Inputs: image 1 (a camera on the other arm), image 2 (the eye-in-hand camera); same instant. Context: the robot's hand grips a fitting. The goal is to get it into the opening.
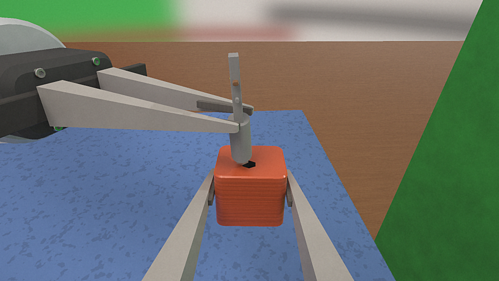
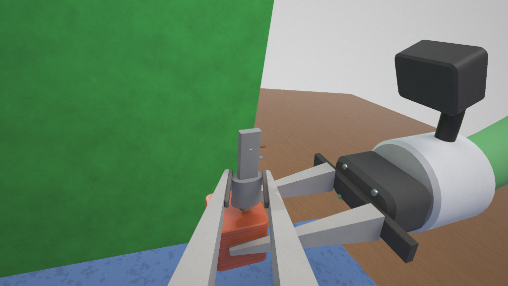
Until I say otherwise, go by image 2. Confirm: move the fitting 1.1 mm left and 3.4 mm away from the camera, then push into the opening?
No. Swing the fitting's back end 2° left and 4° away from the camera, pivoting on its tip. Twist it 5° clockwise, as seen from its back end. Then make that move, and push it straight in.
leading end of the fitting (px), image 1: (242, 161)
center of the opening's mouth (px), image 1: (249, 164)
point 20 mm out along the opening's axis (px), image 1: (249, 129)
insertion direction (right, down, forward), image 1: [-0.02, 0.90, 0.43]
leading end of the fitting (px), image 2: (245, 207)
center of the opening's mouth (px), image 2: (243, 206)
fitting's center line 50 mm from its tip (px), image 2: (249, 137)
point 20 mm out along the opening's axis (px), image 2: (243, 180)
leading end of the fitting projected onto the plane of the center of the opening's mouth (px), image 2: (245, 210)
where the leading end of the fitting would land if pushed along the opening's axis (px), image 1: (242, 164)
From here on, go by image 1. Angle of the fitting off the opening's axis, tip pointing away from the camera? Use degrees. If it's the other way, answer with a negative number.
1
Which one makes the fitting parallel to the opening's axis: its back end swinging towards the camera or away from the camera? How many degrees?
away, 1°
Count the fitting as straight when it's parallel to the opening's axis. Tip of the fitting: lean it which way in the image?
Left
